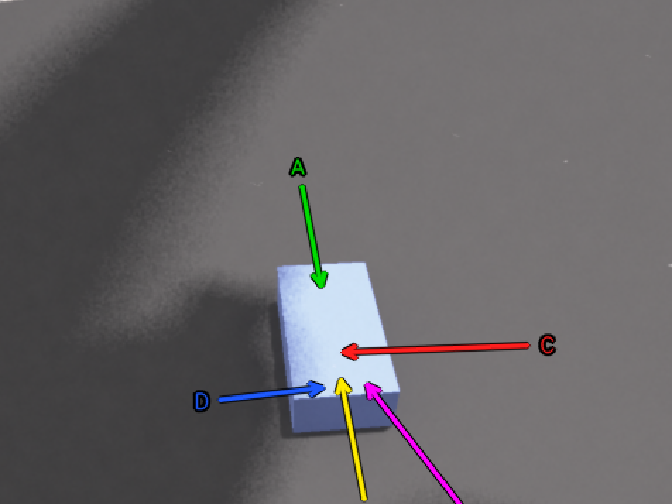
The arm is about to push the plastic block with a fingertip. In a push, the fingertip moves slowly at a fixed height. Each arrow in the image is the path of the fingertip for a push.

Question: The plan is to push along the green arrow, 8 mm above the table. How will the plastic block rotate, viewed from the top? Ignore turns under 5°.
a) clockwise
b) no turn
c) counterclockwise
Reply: b
